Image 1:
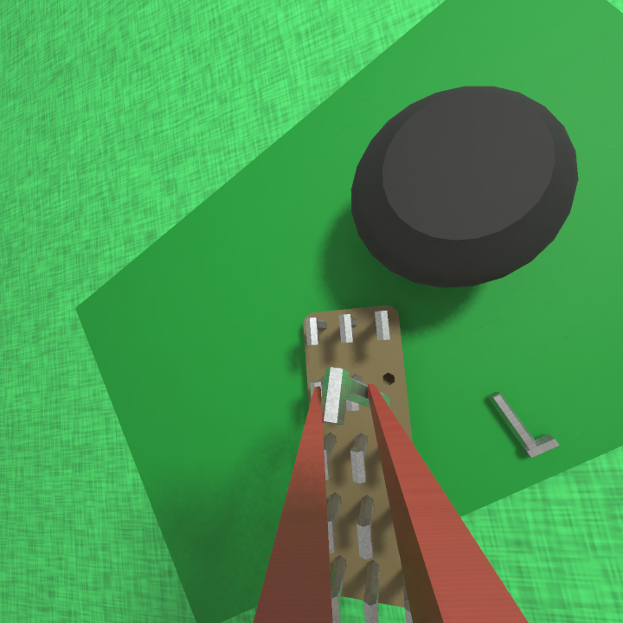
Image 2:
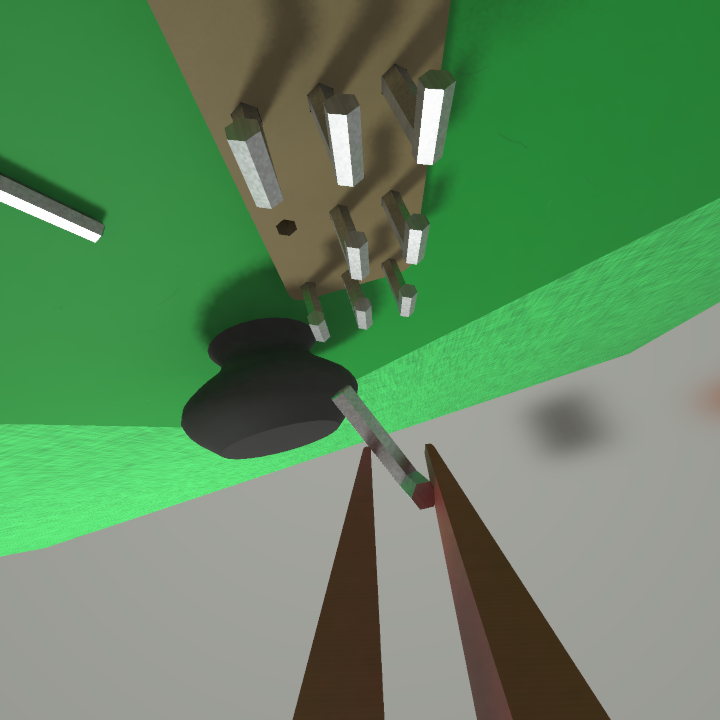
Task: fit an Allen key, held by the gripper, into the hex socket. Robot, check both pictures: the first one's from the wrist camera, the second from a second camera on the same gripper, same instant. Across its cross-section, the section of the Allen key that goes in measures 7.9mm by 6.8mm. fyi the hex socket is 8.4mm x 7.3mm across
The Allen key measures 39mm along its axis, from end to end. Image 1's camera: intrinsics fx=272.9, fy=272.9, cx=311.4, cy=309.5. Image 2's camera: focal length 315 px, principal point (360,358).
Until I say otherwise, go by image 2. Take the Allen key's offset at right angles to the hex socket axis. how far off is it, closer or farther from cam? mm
farther, 1.1 mm
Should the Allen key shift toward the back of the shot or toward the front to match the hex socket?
Toward the front
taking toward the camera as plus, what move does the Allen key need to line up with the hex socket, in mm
+1.1 mm
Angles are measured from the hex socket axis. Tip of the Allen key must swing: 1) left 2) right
2
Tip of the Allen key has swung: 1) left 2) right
1
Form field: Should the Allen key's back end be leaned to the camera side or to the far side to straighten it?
The back end should be leaned 23.4° to the camera side.
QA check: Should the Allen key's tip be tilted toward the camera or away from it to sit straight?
The tip should be tilted 23.4° away from the camera.
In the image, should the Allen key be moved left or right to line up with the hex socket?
Left
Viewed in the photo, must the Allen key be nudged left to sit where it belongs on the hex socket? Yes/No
Yes
